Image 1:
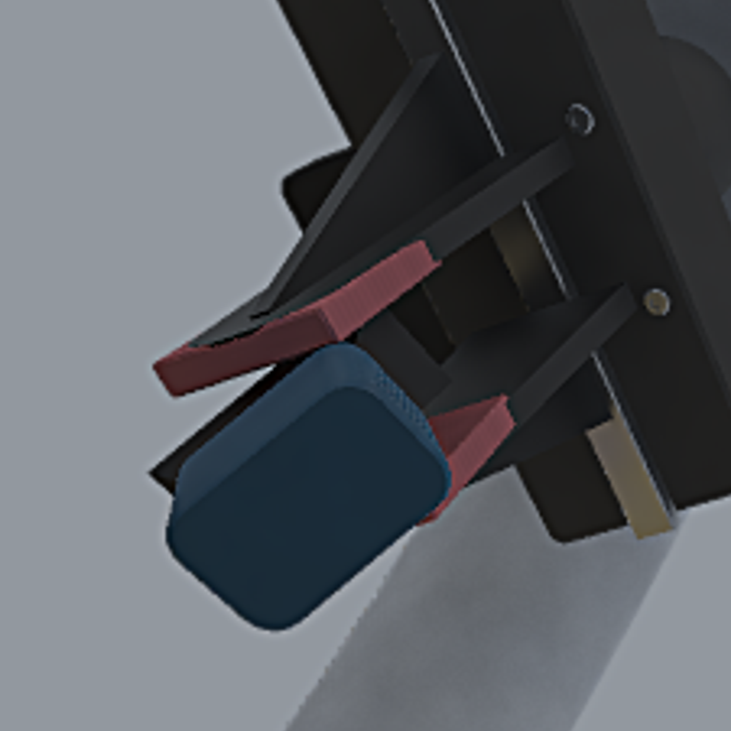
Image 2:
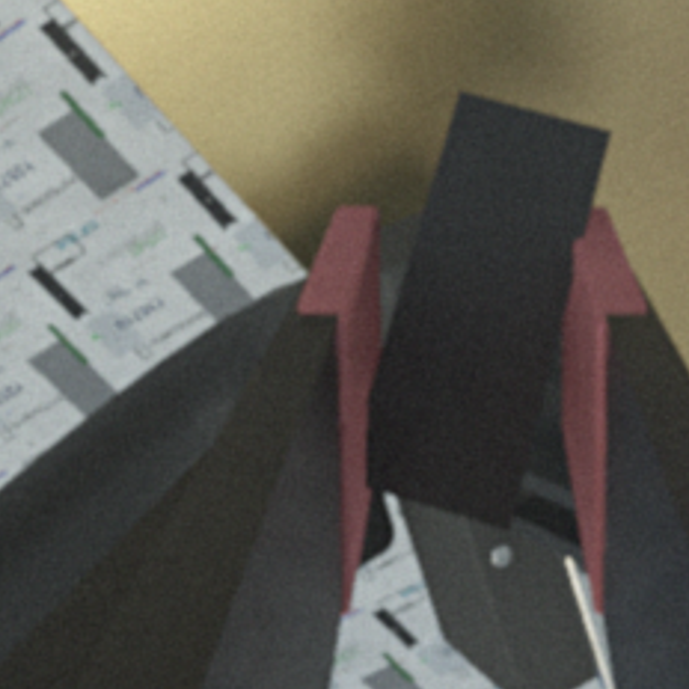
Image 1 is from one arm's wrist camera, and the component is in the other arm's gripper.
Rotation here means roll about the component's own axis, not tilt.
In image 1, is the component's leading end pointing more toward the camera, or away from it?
toward
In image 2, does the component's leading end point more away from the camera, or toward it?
away
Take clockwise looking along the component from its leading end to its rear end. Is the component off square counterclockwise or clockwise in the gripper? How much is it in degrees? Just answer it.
counterclockwise, 16°
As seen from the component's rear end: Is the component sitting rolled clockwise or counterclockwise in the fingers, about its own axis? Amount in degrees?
clockwise, 16°
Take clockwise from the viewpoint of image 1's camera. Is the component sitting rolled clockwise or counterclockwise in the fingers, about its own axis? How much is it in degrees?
counterclockwise, 16°
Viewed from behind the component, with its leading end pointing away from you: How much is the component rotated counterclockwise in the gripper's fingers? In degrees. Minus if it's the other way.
-16
